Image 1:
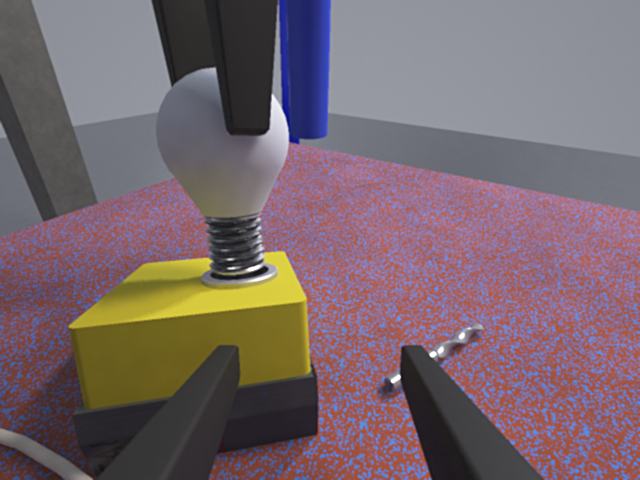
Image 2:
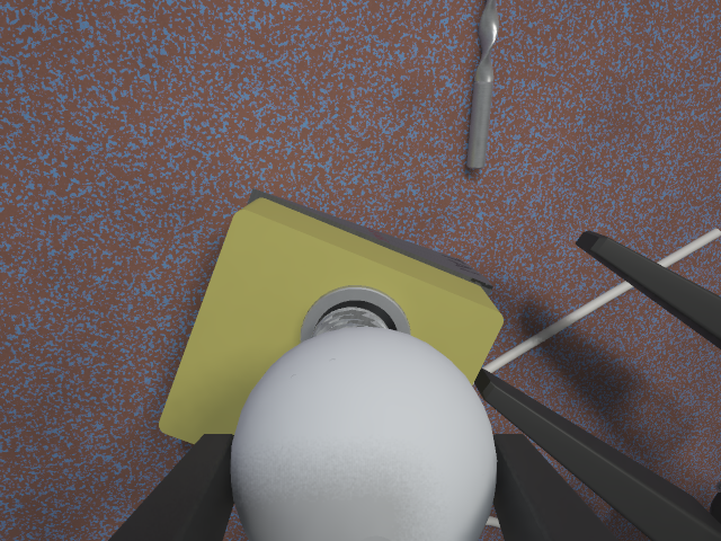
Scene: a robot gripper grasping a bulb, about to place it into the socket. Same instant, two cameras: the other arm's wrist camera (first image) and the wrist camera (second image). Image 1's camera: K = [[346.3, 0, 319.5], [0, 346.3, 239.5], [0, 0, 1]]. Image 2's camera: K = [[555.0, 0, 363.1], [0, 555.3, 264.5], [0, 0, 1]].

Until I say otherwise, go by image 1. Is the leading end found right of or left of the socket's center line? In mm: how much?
left, 1 mm
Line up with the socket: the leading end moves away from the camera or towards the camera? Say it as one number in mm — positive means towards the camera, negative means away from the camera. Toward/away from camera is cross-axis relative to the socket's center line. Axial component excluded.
+1
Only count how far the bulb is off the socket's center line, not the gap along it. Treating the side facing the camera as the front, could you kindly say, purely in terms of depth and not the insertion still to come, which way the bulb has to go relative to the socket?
Toward the front
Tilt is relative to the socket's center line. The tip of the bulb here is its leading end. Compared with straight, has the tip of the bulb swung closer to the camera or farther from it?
farther
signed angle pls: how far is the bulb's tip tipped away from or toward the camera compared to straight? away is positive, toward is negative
+4°
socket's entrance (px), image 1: x=240, y=271
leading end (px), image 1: x=238, y=266
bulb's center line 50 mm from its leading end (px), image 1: x=227, y=157
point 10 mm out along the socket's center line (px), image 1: x=238, y=250
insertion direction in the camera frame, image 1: [0.05, 0.98, 0.19]
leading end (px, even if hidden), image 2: x=351, y=344
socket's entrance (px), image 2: x=355, y=341
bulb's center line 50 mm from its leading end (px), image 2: x=361, y=435
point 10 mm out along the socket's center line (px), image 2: x=355, y=354
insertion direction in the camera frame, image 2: [0.00, -0.24, 0.97]
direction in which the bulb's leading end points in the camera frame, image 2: [-0.06, -0.26, 0.96]
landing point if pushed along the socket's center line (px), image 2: x=351, y=341
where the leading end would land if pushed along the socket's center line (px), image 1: x=238, y=271
